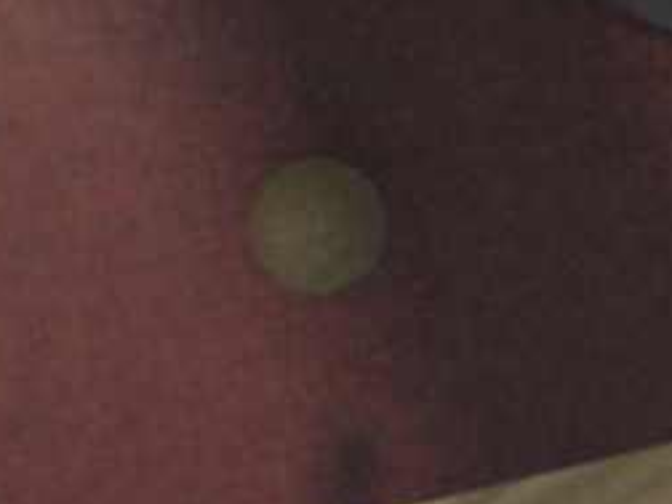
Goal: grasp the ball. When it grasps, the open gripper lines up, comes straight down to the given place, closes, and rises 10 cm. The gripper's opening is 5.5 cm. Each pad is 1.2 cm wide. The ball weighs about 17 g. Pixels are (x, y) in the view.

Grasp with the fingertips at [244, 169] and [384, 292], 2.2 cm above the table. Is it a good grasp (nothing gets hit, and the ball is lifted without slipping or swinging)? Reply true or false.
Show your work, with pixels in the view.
Way in: clear.
The fingers overlap it by 1.5 cm from their tips.
Width at the pads: 3.6 cm
Once gripped, the pads press on it about 10° from head-on.
Weight: about 17 g
Center of mass: [317, 224], 0.1 cm horizontally from the middle of where it's gripped
The pads can hold that.
Answer: true
